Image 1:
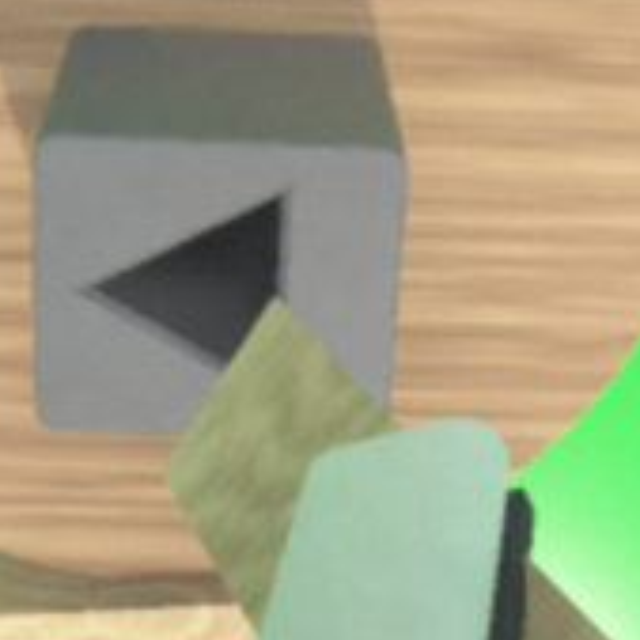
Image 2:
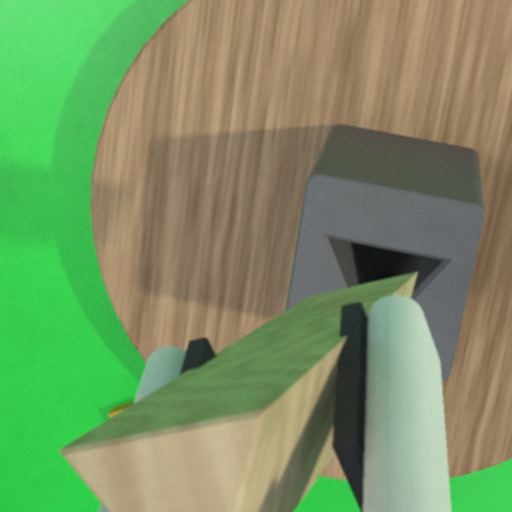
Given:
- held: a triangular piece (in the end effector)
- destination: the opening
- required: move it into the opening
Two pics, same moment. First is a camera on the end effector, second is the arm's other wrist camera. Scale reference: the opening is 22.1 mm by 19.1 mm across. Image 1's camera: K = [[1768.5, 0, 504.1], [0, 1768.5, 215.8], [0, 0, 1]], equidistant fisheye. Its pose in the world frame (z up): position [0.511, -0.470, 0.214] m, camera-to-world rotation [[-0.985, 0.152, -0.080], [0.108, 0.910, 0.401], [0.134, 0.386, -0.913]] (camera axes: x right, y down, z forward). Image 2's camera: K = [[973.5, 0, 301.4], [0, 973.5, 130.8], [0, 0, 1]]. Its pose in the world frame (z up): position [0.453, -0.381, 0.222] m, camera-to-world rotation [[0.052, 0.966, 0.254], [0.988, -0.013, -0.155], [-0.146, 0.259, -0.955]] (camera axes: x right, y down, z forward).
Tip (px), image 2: (371,315)
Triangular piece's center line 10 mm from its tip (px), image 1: (295,451)
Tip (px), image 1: (264,411)
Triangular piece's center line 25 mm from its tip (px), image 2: (338,346)
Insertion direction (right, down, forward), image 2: [0.15, -0.26, 0.95]
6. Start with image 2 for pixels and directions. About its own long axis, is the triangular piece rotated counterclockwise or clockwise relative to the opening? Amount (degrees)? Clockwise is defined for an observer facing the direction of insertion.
26° counterclockwise
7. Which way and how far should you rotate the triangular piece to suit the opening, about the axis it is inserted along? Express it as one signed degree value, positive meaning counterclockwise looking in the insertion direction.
-26°
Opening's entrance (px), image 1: (215,295)
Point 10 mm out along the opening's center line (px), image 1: (213,340)
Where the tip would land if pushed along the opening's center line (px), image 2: (381,258)
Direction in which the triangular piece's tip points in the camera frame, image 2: [0.25, 0.01, 0.97]
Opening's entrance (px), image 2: (379,281)
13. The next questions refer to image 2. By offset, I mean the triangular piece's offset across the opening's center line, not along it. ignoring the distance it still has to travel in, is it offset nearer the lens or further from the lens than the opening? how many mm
nearer the lens, 4.7 mm
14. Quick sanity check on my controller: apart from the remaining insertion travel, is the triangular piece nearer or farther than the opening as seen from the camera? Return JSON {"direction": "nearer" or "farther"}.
{"direction": "nearer"}
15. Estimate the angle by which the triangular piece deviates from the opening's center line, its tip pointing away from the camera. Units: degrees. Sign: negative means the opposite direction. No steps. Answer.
15
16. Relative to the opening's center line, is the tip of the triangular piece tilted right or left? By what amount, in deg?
9° right
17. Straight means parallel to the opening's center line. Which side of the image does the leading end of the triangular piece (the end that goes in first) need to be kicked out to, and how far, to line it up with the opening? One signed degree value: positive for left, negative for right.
9°
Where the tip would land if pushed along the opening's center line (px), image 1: (261,294)
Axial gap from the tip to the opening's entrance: 24.4 mm
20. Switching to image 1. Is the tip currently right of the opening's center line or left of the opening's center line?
Right
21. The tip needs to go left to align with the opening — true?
Yes
